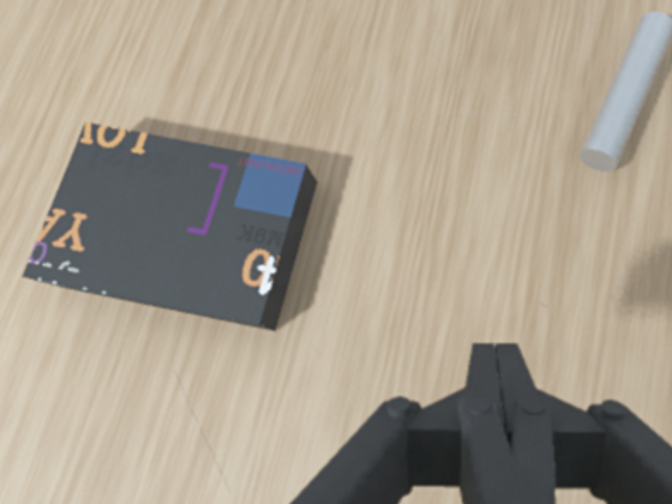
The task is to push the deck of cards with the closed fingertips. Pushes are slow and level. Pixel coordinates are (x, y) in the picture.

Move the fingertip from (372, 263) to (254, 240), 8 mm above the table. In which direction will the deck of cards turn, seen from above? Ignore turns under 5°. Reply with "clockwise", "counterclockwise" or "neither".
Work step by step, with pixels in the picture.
In the picture, it goes mostly left.
The center of mass is at (179, 226).
The push's line passes through the center of mass.
Pushing left, through the center of mass, slides it with almost no turn.
Answer: neither
